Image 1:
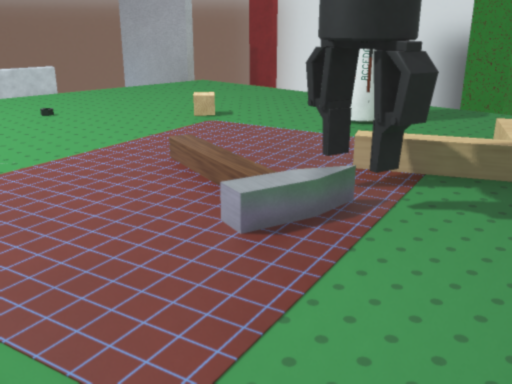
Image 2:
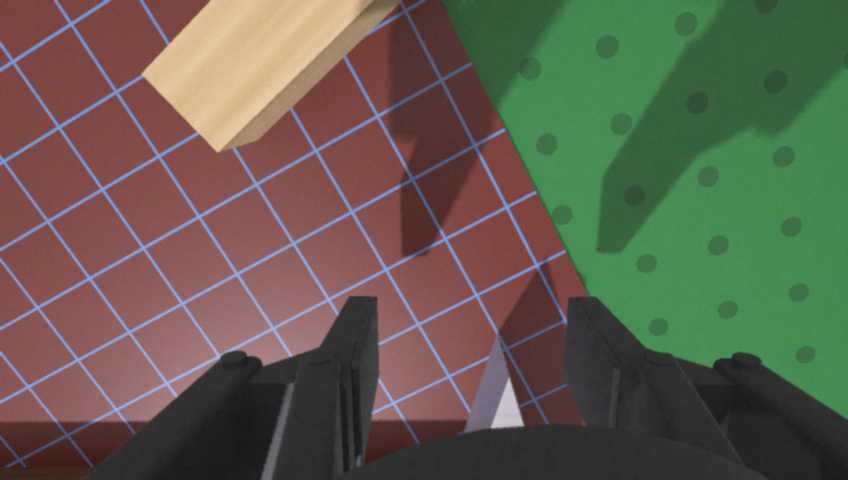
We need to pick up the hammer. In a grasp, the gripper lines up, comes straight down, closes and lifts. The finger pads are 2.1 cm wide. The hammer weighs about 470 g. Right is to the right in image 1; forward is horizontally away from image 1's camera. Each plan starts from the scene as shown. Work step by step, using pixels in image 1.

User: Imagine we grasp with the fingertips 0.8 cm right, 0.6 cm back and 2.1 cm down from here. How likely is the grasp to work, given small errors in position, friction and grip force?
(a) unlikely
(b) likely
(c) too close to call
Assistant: Open fingertips: (348, 183) and (391, 200)
Their height above the table: 0.4 cm
Way in: clear.
Between the pads: nothing. They close 0.4 cm to the side of it.
Answer: a

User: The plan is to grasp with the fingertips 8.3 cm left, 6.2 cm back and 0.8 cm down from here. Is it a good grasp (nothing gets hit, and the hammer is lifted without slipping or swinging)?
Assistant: Open fingertips: (226, 188) and (262, 208)
Their height above the table: 1.8 cm
Way in: clear.
The fingers overlap it by 0.8 cm from their tips.
Width at the pads: 2.5 cm
Once gripped, the pads press on it head-on.
Weight: about 470 g
Center of mass: (276, 192), 3.5 cm horizontally from the middle of where it's gripped
The pads can hold that.
Answer: Yes

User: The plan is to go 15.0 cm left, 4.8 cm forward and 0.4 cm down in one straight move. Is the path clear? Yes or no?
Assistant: Path of the gripper's tip: (358, 161) to (166, 150)
Height above the table: 2.5 cm to 2.1 cm
After 1.5 cm, a finger hits the hammer at (348, 167).
Answer: No

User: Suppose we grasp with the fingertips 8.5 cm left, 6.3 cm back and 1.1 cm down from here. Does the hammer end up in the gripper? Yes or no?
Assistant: Open fingertips: (224, 193) and (259, 215)
Their height above the table: 1.4 cm
Way in: clear.
The fingers overlap it by 1.2 cm from their tips.
Width at the pads: 2.5 cm
Once gripped, the pads press on it head-on.
Weight: about 470 g
Center of mass: (276, 192), 3.7 cm horizontally from the middle of where it's gripped
The pads can hold that.
Answer: Yes

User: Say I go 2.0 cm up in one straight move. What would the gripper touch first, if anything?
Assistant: Path of the gripper's tip: (358, 161) to (360, 134)
Height above the table: 2.5 cm to 4.6 cm
Nothing is in the way.
Answer: Nothing

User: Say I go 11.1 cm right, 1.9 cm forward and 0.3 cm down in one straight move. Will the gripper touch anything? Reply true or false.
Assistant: Path of the gripper's tip: (358, 161) to (496, 158)
Height above the table: 2.5 cm to 2.3 cm
After 9.1 cm, a finger hits the L-shaped piece at (447, 141).
Answer: true
